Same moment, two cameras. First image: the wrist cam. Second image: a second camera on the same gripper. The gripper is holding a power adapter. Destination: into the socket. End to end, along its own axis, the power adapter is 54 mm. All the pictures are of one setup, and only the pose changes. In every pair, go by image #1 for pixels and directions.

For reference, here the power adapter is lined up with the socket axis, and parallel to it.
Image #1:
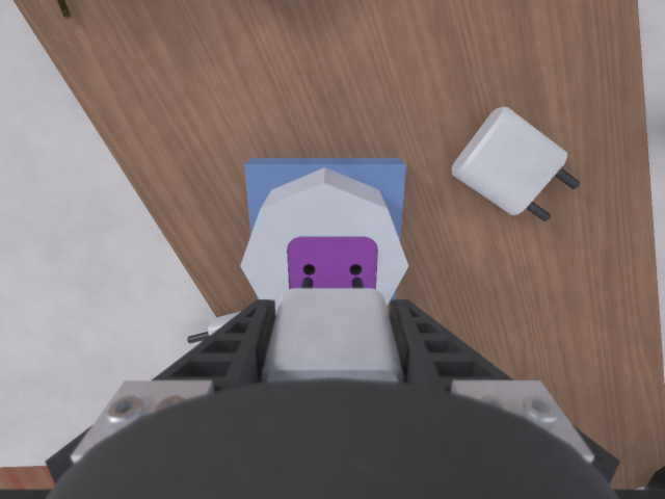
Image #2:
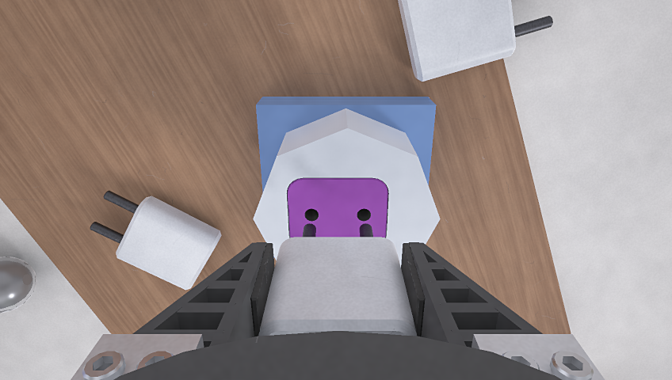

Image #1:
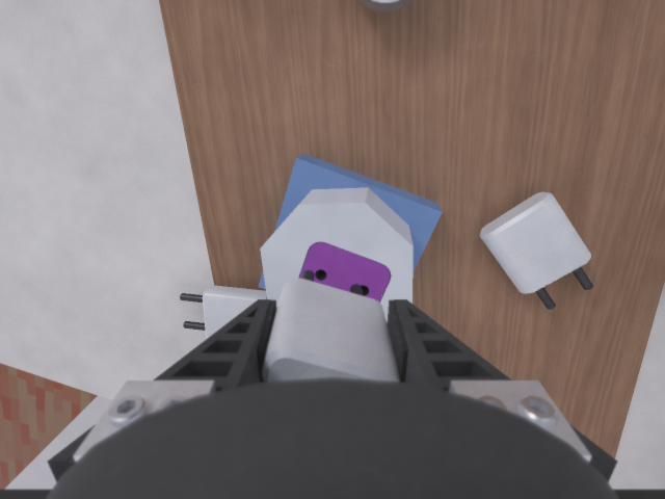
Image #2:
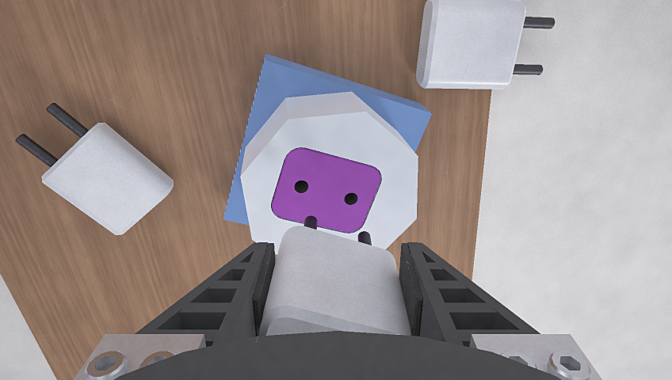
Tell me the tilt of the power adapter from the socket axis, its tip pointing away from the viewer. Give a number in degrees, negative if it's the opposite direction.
-1
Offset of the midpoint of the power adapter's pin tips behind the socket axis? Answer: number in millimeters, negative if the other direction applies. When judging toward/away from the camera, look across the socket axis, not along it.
-6
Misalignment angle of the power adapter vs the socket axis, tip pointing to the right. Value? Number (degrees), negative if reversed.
-8
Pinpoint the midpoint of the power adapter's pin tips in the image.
[332, 281]
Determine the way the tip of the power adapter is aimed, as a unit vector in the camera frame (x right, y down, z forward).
[0.00, -0.40, 0.92]

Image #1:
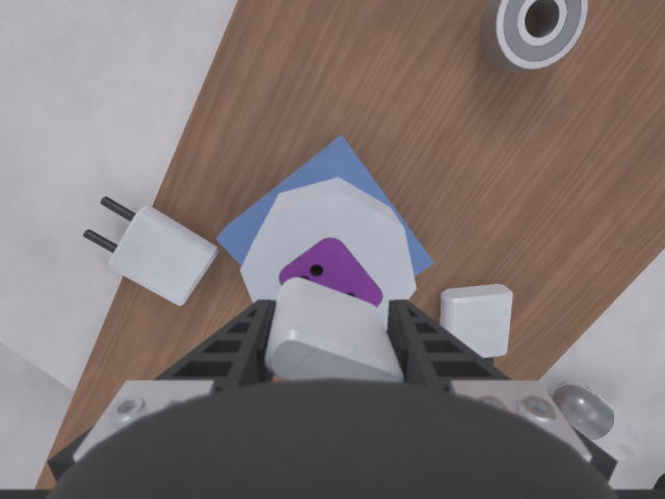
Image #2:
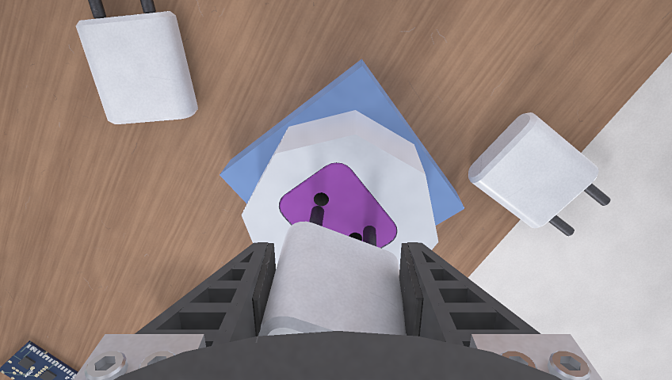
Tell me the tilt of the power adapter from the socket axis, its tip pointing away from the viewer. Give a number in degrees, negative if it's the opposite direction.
5
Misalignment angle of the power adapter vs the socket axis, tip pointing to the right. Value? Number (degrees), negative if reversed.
-1
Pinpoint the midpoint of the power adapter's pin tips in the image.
[327, 288]
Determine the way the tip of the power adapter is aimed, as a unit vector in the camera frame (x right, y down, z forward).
[-0.06, -0.28, 0.96]

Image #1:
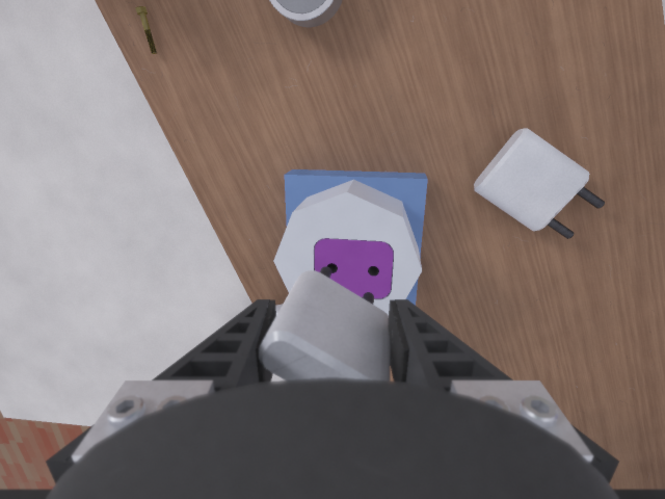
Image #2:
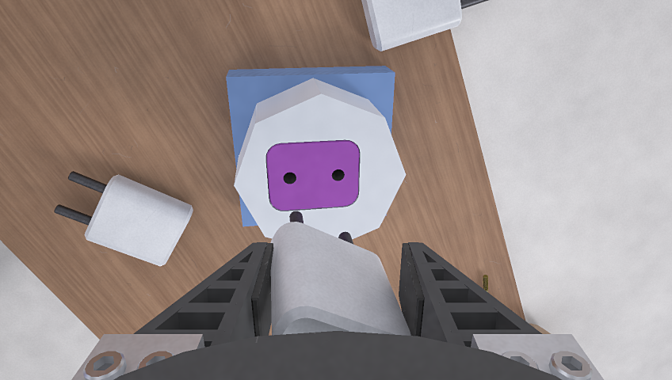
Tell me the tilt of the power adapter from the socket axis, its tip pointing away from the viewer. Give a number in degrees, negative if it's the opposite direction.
0
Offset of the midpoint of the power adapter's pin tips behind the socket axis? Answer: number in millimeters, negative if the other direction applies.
-6
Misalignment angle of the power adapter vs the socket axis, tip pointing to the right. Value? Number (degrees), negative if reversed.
0
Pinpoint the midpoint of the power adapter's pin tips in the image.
[347, 283]
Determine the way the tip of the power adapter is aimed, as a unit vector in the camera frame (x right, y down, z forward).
[0.15, -0.36, 0.92]

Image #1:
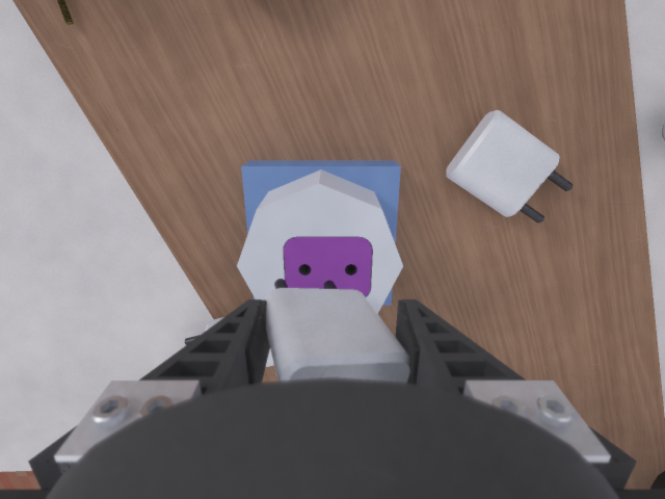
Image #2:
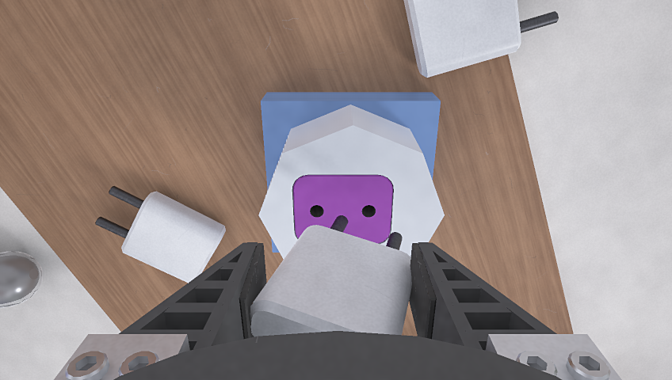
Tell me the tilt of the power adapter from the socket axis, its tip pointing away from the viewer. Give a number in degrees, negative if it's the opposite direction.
2
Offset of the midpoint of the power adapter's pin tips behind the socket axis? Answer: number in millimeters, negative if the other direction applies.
1
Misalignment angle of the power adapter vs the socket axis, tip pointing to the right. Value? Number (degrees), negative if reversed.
-16
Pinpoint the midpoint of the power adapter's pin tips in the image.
[304, 284]
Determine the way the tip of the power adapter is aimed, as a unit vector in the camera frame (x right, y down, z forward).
[-0.28, -0.36, 0.89]

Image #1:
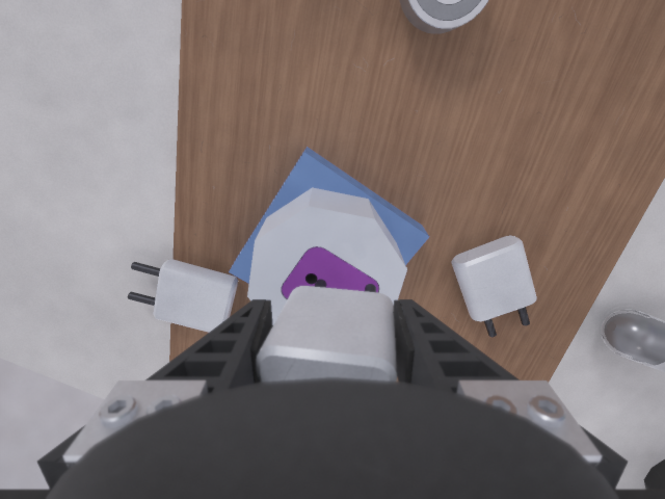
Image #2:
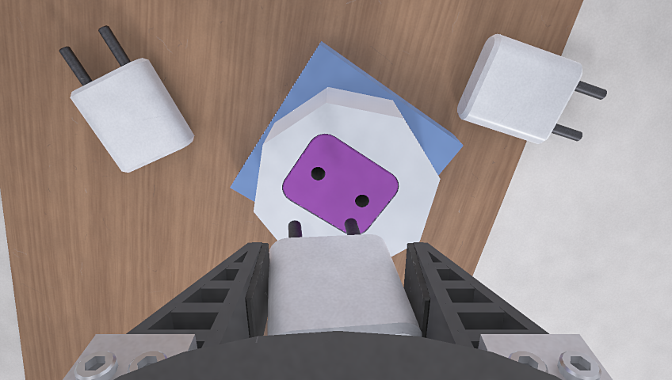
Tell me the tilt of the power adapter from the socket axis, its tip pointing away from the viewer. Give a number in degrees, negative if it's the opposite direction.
4
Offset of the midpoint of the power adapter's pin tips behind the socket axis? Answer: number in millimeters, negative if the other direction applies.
-8
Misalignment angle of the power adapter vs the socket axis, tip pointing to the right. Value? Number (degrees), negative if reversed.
8
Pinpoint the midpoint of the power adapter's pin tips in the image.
[345, 286]
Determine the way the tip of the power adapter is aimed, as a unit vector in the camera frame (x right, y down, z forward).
[0.13, -0.33, 0.93]
